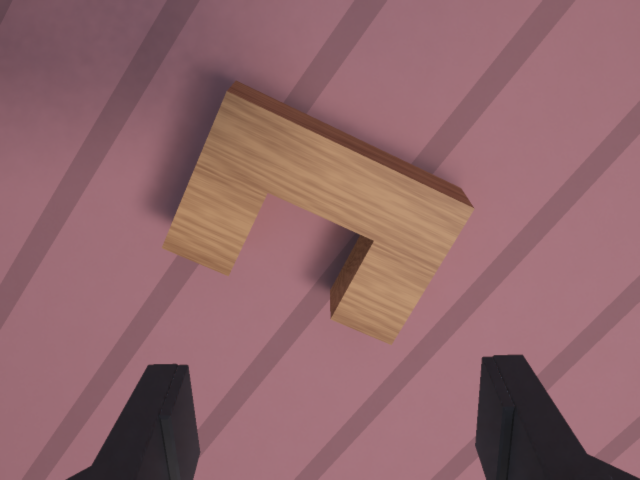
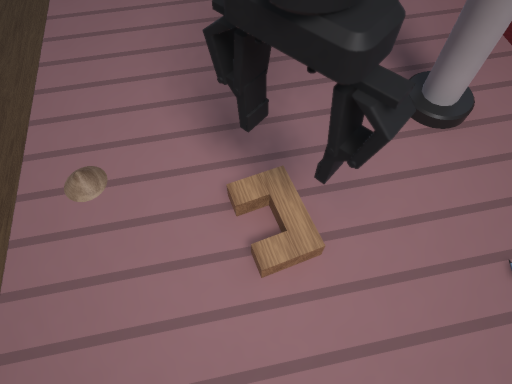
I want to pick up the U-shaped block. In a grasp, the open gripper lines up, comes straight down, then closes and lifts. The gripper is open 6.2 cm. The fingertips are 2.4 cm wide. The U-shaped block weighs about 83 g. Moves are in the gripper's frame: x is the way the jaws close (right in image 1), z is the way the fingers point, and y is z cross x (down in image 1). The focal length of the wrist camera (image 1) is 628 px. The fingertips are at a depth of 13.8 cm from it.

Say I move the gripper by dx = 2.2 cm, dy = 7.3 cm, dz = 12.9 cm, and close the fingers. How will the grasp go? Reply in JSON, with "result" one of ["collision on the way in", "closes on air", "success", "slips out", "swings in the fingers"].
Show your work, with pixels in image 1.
Open fingertips: [314, 360] and [451, 356]
Their height above the table: 1.4 cm
Way in: clear.
Between the pads: nothing. They close 0.2 cm to the side of it.
Answer: {"result": "closes on air"}

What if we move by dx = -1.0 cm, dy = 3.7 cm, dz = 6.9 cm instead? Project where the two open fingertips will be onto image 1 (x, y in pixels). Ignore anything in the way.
[216, 371] and [397, 366]
